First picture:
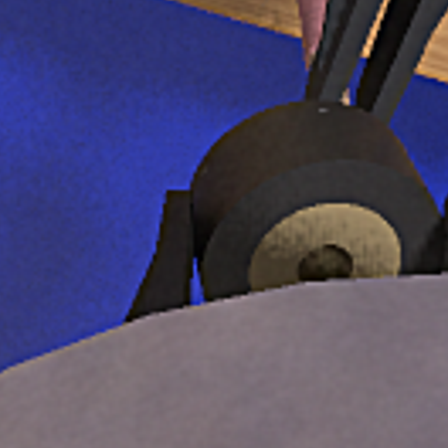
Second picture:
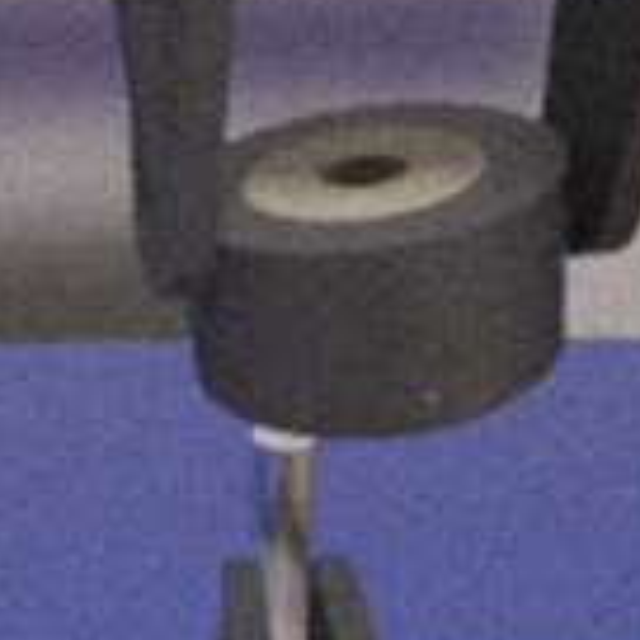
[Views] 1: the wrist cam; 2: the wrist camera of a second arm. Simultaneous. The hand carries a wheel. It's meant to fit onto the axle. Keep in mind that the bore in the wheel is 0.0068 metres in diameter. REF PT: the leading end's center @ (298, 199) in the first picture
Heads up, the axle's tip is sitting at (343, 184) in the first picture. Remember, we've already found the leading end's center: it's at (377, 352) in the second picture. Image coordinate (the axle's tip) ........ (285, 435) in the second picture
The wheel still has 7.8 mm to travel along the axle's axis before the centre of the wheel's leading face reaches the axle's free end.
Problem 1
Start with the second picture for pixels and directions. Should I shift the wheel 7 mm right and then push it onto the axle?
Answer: Not yet. That move goes the wrong way. Swing the wheel's rear end 8 deg right and 5 deg farther from the camera, pivoting on its leading end. Shift the wheel 7 mm left. Then guide it straight on.
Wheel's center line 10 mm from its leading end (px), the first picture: (315, 243)
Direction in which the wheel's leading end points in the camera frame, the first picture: [-0.11, -0.56, 0.82]
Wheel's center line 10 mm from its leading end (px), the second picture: (368, 236)
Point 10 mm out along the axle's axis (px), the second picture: (290, 322)
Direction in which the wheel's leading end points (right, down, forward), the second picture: [0.16, 0.81, 0.57]
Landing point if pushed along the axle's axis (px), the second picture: (371, 439)
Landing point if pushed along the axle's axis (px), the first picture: (295, 167)
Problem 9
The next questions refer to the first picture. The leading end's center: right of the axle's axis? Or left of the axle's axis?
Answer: Left
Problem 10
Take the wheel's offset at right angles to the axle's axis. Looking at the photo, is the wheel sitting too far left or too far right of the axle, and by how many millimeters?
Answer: Too far left, 6 mm
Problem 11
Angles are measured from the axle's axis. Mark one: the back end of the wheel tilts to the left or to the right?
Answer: right
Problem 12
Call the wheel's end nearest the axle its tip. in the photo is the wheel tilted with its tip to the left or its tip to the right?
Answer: left
